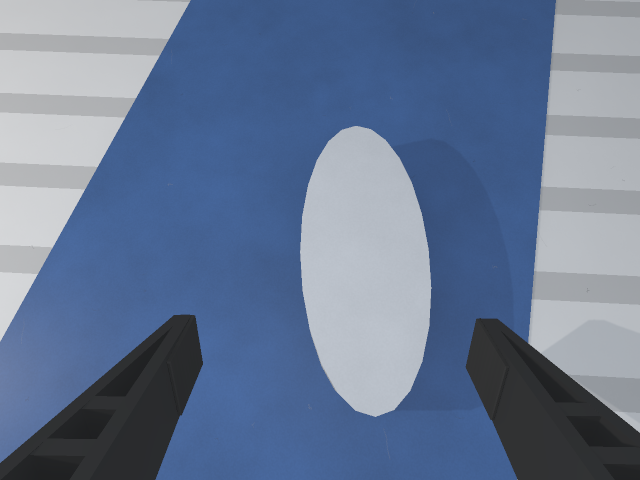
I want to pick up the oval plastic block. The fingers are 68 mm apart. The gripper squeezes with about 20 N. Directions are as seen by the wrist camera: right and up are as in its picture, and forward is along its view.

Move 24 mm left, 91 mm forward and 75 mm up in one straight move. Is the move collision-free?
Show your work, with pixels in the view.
Path of the gripper's tip: [334, 341] to [278, 140]
Height above the table: 76 mm to 17 mm
After 94 mm, a finger hits the oval plastic block at [369, 183].
Answer: No

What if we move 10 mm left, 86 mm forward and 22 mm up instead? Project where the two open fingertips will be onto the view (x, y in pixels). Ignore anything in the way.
[236, 246] and [377, 247]

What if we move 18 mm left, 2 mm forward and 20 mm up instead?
[132, 260] and [395, 262]

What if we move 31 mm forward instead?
[229, 315] and [432, 317]

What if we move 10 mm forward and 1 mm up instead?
[212, 326] and [456, 329]

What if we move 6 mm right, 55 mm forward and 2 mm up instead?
[259, 298] and [429, 300]

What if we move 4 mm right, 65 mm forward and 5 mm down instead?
[257, 309] and [417, 311]

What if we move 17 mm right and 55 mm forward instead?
[285, 303] and [456, 305]
